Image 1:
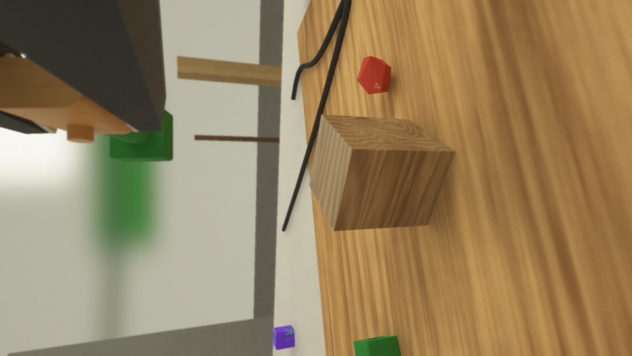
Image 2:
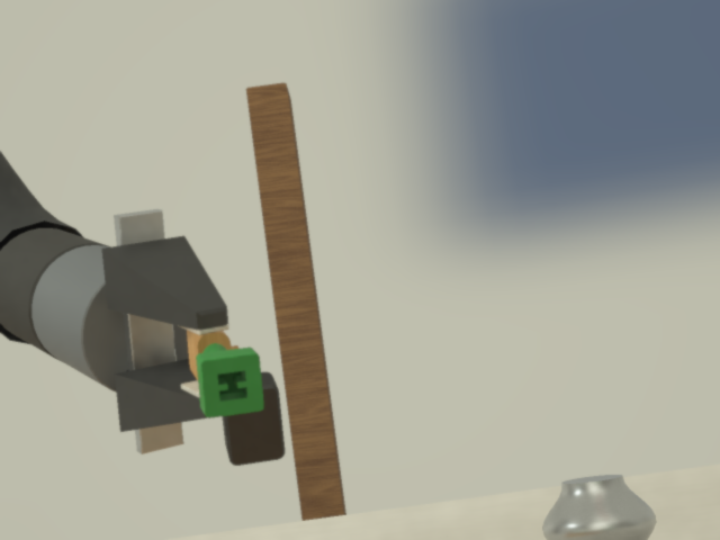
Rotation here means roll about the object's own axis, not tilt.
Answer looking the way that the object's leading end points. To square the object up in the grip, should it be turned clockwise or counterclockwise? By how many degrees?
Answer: 0°
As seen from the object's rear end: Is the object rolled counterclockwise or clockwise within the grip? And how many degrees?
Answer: 0°
